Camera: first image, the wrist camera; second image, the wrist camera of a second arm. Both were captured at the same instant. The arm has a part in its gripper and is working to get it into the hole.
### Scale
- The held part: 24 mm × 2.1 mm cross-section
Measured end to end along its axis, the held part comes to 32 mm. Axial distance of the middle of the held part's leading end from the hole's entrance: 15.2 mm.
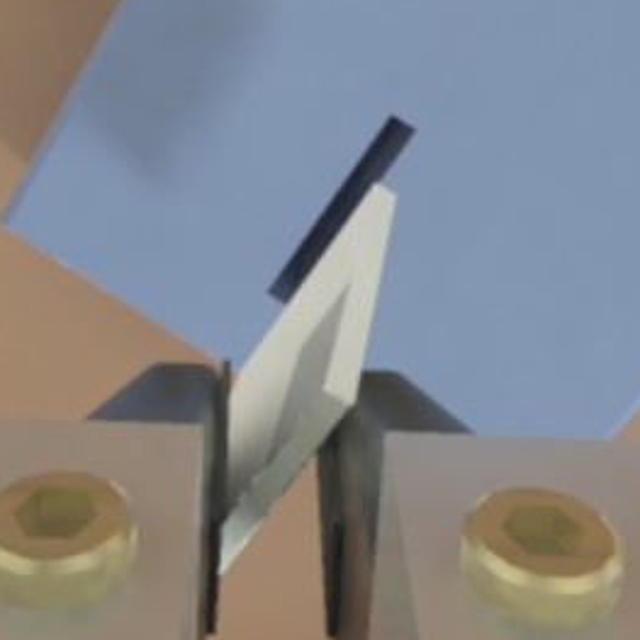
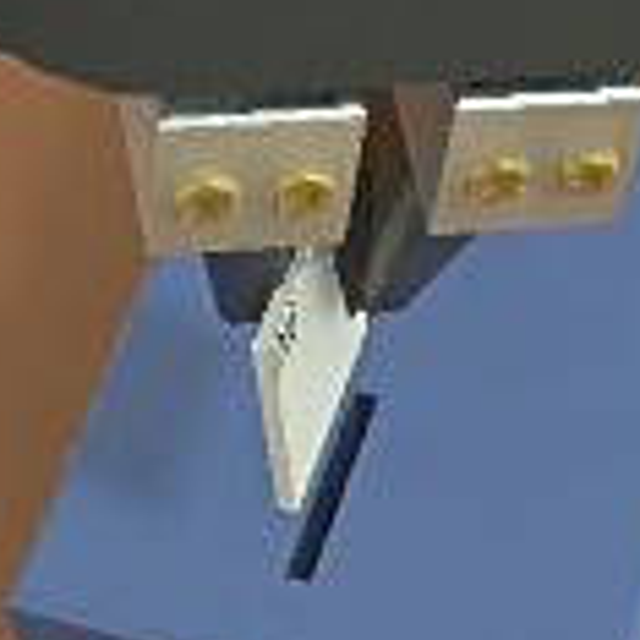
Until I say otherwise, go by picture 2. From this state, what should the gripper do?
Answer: It's lined up and straight, so push it straight in.

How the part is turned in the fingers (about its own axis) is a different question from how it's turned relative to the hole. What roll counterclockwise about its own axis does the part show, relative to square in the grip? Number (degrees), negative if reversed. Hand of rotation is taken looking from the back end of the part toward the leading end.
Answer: -28
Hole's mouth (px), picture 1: [338, 214]
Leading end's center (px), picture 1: [315, 286]
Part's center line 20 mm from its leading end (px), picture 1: [275, 414]
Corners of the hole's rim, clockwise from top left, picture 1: [391, 113], [417, 129], [289, 307], [265, 292]
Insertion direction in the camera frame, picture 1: [0.17, -0.32, 0.93]
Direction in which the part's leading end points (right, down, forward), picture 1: [0.18, -0.32, 0.93]
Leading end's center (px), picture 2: [323, 416]
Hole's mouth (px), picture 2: [333, 484]
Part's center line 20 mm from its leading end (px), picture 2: [311, 313]
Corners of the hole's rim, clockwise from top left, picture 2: [354, 390], [380, 396], [310, 583], [284, 576]
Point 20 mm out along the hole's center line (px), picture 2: [321, 391]
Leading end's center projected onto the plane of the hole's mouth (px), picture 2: [332, 487]
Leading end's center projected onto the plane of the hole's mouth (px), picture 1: [336, 216]
